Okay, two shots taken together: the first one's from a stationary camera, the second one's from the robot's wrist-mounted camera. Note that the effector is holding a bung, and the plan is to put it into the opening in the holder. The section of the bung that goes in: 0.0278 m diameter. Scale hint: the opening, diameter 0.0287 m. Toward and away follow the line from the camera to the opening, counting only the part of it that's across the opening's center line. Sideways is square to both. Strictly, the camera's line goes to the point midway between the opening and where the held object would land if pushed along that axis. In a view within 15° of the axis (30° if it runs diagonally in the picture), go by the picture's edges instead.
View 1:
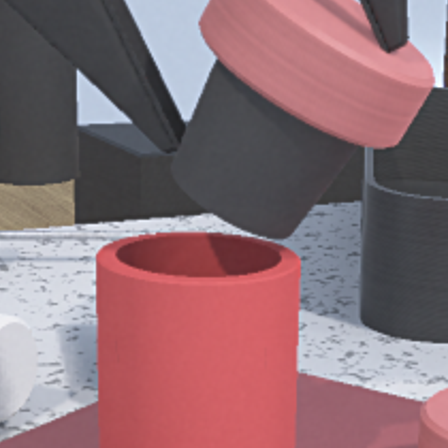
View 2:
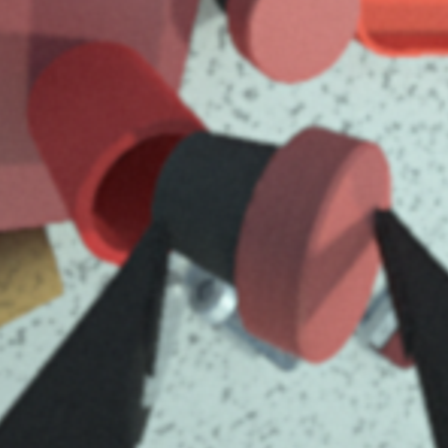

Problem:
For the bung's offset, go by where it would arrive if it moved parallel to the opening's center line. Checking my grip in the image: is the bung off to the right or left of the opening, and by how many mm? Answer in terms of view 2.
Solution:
Right, 6.1 mm
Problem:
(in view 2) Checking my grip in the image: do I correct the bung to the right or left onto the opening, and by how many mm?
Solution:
Left, 6.1 mm
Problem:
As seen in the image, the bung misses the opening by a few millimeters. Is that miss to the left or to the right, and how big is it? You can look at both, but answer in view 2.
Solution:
To the right, 6.1 mm
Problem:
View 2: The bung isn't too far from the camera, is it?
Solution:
No, it isn't.
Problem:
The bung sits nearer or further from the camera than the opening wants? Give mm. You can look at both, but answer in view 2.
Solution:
Nearer, 3.4 mm.
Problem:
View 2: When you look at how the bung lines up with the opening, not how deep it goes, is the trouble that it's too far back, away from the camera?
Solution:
No
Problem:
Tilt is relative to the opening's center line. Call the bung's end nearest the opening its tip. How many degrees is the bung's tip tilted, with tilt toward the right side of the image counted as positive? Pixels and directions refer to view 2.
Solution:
-26°
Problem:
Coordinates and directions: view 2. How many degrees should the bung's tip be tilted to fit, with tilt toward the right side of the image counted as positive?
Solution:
26°
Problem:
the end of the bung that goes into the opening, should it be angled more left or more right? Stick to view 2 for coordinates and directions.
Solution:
right
